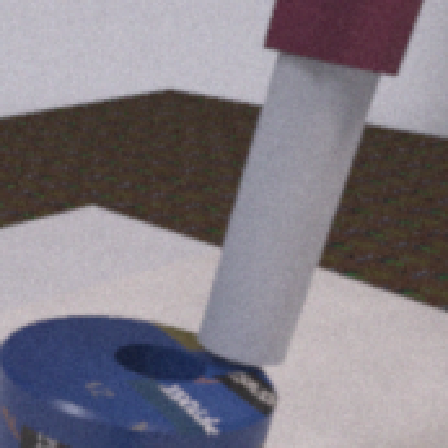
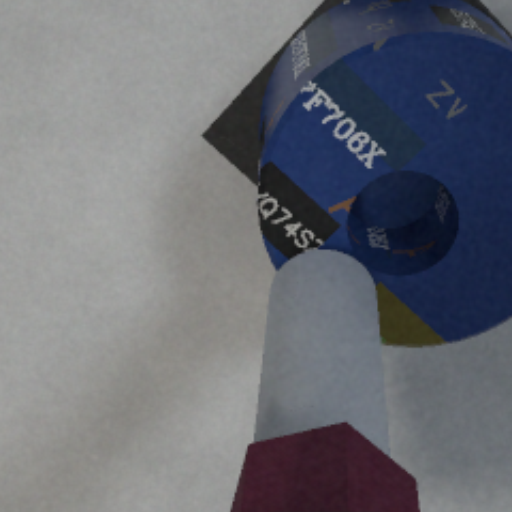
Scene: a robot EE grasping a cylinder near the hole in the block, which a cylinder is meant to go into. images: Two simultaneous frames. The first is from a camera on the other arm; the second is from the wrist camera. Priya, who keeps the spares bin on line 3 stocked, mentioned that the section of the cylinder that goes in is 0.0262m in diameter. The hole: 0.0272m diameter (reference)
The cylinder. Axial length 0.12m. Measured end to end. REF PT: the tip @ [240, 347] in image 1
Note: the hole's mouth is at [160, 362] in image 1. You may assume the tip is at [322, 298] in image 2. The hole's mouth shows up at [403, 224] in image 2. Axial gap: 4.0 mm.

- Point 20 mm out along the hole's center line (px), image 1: [173, 294]
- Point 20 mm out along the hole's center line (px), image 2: [413, 257]
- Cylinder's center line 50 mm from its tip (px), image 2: [321, 412]
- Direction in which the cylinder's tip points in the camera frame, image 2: [0.00, -0.50, 0.87]
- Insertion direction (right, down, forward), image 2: [-0.05, -0.47, 0.88]
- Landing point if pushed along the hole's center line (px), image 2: [322, 291]
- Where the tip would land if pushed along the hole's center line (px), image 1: [237, 360]

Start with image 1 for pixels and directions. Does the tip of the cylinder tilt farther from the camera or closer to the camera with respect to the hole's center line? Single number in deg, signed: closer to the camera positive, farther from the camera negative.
1.4

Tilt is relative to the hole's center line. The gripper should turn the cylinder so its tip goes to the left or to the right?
So the tip goes to the right.

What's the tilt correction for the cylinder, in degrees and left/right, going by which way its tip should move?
3.2° right

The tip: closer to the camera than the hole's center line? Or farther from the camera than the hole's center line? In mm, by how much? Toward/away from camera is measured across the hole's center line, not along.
Farther, 14.3 mm

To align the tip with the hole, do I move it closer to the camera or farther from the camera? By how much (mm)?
Closer, 14.3 mm

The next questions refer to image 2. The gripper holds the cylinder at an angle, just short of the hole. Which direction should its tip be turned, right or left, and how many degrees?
Left, 3.2 degrees

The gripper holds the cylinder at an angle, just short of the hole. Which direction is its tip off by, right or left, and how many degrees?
Right, 3.2 degrees
